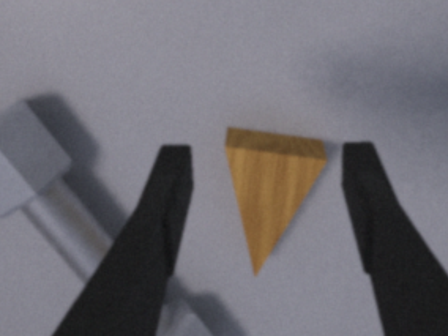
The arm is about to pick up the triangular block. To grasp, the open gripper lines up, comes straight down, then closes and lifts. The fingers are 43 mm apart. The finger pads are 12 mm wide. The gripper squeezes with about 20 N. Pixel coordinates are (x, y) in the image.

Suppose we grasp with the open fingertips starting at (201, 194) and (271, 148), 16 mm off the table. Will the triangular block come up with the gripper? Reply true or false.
false
